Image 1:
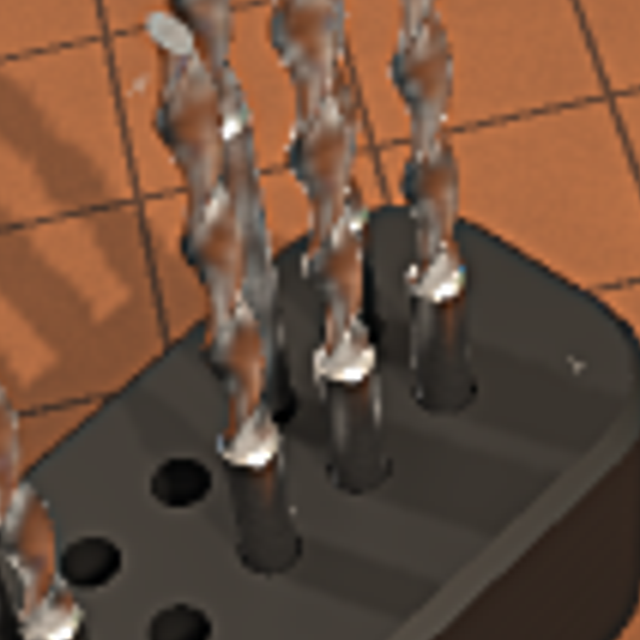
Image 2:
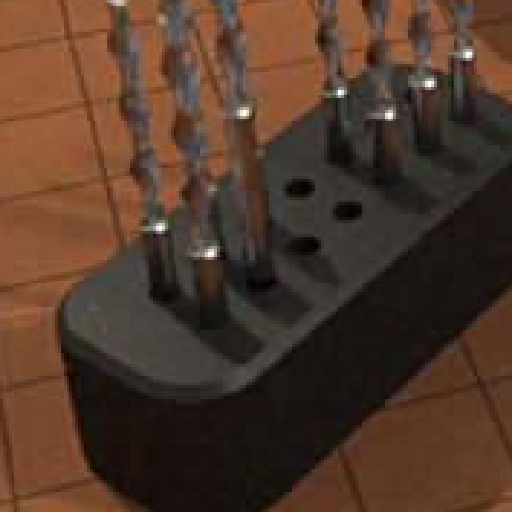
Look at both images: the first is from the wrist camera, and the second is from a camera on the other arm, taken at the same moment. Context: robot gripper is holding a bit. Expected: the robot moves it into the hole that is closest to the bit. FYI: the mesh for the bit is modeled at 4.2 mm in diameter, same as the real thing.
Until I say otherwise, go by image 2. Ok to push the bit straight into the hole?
Yes. It's lined up and straight, so guide it straight in.
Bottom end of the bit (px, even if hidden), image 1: (265, 397)
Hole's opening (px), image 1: (268, 405)
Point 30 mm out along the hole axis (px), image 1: (219, 128)
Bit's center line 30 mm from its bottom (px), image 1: (218, 117)
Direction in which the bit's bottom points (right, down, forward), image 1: [0.13, 0.50, 0.86]
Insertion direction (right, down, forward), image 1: [0.14, 0.50, 0.86]
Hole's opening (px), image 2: (260, 281)
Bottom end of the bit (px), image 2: (260, 274)
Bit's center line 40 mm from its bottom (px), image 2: (228, 49)
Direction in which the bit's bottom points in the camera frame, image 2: [0.04, 0.81, 0.58]
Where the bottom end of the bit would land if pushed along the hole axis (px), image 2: (261, 280)
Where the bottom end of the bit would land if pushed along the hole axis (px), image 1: (267, 407)
